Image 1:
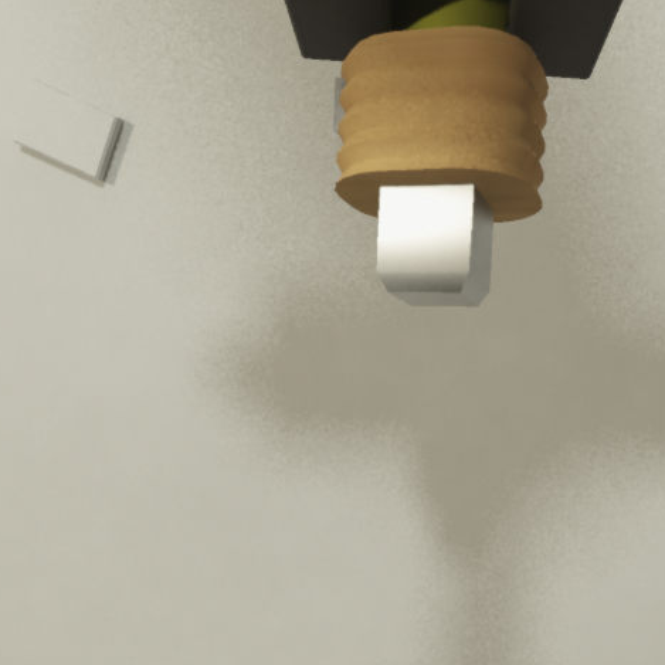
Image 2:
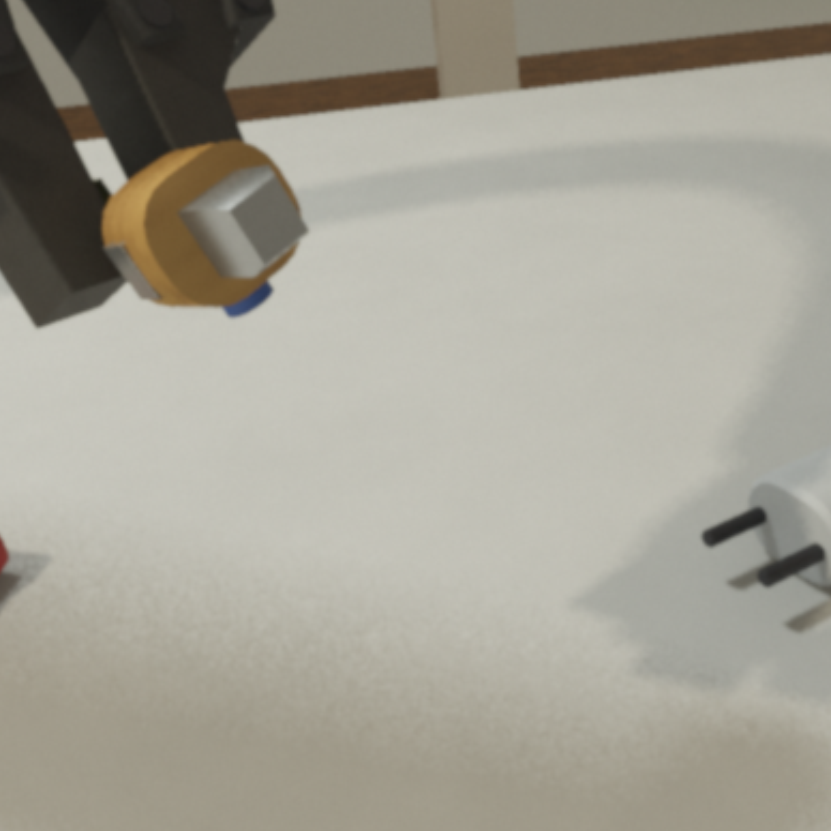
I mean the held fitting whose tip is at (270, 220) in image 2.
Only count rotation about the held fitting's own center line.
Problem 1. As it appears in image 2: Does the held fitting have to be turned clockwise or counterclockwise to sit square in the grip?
Clockwise
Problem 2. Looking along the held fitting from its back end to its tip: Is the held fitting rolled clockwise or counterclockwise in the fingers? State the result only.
Clockwise
